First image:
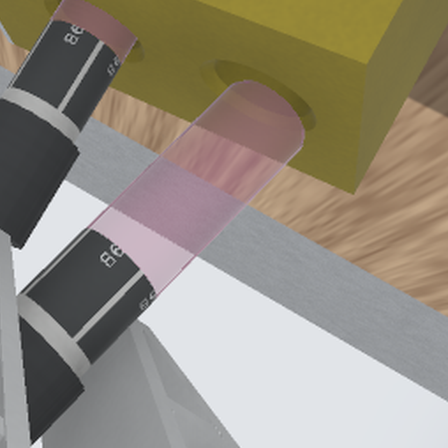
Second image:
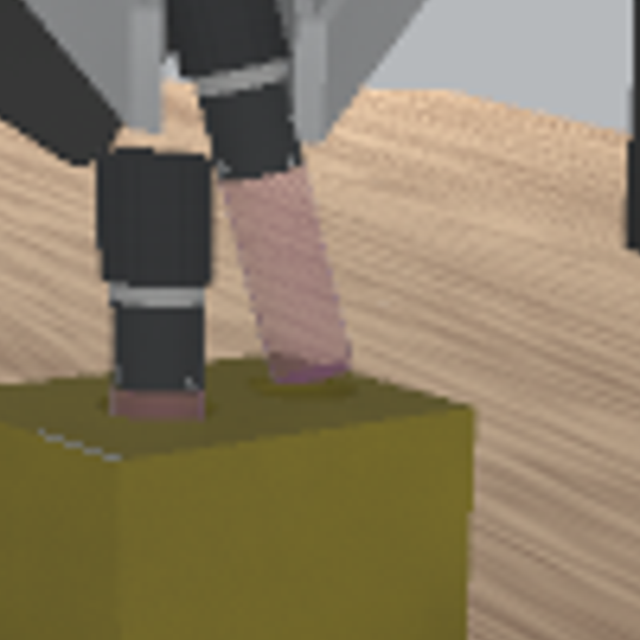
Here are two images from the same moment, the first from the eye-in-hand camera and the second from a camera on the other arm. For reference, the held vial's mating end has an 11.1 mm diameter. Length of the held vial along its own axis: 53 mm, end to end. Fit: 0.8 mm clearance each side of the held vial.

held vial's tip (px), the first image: (269, 112)
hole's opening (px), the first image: (256, 96)
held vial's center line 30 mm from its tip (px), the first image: (94, 288)
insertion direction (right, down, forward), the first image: [0.52, -0.84, 0.15]
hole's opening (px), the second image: (302, 387)
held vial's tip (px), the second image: (313, 373)
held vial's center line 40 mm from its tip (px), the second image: (233, 57)
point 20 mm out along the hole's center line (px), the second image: (304, 230)
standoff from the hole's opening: 1.5 mm
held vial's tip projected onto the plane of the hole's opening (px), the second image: (313, 384)
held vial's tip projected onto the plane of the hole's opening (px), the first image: (275, 102)
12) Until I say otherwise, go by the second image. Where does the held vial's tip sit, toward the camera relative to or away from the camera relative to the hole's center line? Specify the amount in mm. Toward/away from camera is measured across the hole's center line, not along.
away, 2.0 mm
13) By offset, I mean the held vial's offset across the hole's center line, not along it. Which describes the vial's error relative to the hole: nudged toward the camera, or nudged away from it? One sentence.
It's nudged away from the camera.
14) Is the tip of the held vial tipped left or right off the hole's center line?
right
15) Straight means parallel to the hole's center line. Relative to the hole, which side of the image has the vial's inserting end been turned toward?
Right
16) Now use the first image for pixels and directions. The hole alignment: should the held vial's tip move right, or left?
left
